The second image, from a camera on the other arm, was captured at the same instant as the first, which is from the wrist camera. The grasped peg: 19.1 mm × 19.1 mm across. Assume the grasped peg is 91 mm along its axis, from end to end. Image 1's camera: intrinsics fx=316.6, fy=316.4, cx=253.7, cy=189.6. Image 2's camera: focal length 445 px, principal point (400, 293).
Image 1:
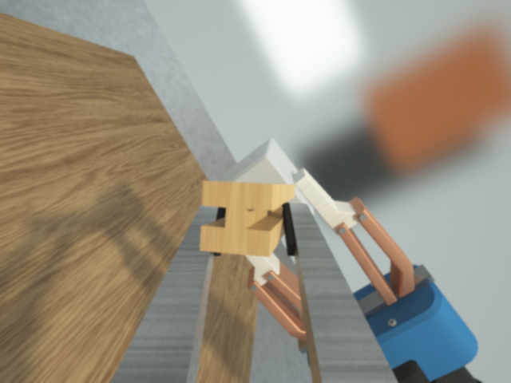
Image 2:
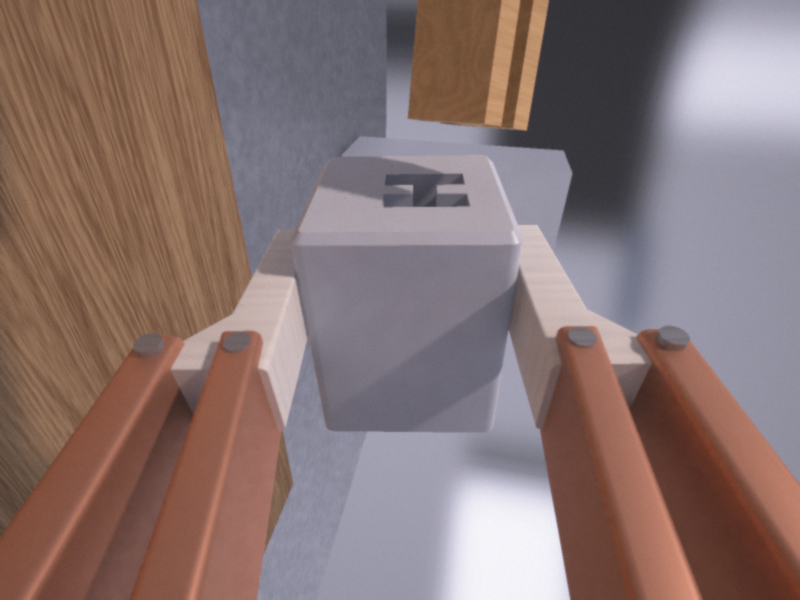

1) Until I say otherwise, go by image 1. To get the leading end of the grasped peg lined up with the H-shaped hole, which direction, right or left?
Left

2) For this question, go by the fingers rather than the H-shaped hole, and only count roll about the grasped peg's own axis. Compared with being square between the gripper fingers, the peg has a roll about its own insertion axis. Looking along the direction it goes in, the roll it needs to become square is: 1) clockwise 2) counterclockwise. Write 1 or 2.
2

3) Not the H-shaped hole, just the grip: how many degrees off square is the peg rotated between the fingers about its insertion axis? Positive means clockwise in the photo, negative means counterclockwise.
3°

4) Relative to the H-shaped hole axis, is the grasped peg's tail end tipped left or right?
Left

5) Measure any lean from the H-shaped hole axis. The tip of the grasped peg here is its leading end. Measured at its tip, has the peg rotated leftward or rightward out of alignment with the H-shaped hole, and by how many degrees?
Rightward, 7°

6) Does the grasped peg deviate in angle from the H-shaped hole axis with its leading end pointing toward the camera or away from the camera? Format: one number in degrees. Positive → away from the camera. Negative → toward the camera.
16

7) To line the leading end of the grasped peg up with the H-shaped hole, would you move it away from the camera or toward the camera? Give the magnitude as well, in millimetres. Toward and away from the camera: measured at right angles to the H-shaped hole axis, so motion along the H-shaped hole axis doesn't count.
Away, 8.1 mm

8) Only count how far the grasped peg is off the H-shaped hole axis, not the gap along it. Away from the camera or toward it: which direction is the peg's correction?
Away from the camera.

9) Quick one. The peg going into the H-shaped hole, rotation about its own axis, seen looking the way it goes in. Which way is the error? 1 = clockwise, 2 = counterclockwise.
1
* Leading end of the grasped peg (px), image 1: (276, 201)
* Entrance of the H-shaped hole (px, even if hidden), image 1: (267, 204)
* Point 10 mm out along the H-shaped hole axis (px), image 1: (266, 211)
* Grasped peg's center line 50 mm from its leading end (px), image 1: (261, 207)
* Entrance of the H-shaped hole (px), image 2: (424, 189)
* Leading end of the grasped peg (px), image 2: (468, 124)
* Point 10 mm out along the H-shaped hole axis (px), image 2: (425, 146)
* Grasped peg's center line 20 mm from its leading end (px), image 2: (481, 21)
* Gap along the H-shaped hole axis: 14.0 mm
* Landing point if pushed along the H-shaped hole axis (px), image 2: (464, 185)
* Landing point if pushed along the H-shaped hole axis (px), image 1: (277, 193)

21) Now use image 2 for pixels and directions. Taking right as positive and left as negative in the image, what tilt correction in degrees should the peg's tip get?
5°

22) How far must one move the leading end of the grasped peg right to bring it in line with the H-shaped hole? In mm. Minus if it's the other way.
-9.2

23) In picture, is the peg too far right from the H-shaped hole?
Yes

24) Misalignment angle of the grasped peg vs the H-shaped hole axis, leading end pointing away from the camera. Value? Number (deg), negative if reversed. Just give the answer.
-17

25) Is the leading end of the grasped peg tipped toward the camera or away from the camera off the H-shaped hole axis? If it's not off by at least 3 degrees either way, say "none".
Toward
